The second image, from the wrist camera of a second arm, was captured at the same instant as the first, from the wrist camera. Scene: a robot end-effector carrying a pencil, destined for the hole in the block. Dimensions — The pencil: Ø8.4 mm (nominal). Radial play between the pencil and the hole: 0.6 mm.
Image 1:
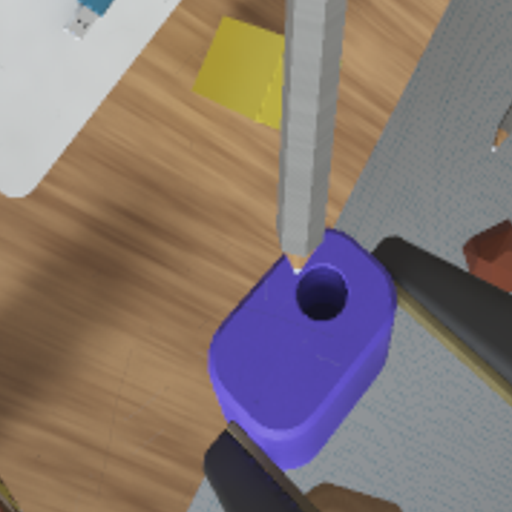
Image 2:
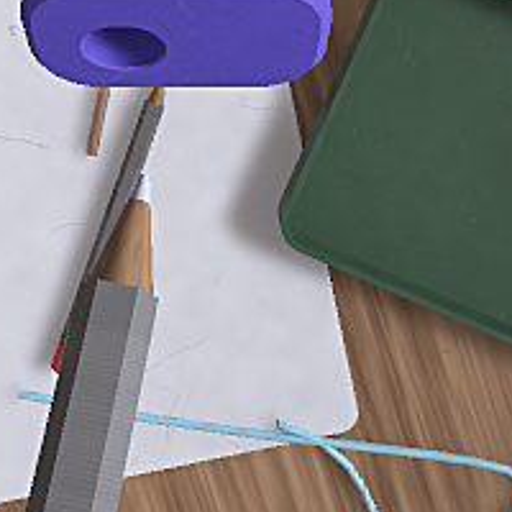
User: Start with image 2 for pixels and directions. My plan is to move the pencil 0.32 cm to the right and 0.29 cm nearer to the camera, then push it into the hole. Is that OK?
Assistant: No. That move goes the wrong way. Tilt the pencil's tail end 9.7° to the right and 6.3° nearer to the camera, pivoting on its leading end. Shift the pencil 0.32 cm to the left and 0.29 cm nearer to the camera. Then slide it straight in.
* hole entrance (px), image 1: x=321, y=292
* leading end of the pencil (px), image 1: x=297, y=270
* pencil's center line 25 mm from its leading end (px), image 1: x=302, y=195
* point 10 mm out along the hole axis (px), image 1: x=321, y=277
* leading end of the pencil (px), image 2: x=145, y=174
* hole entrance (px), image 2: x=123, y=49
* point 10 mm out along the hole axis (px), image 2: x=118, y=126
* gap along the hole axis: 1.44 cm
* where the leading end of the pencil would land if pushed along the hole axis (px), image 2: x=149, y=62
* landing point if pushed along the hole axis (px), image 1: x=298, y=293
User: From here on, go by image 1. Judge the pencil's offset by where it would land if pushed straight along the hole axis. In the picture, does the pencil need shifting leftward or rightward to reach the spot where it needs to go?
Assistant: It needs shifting rightward.
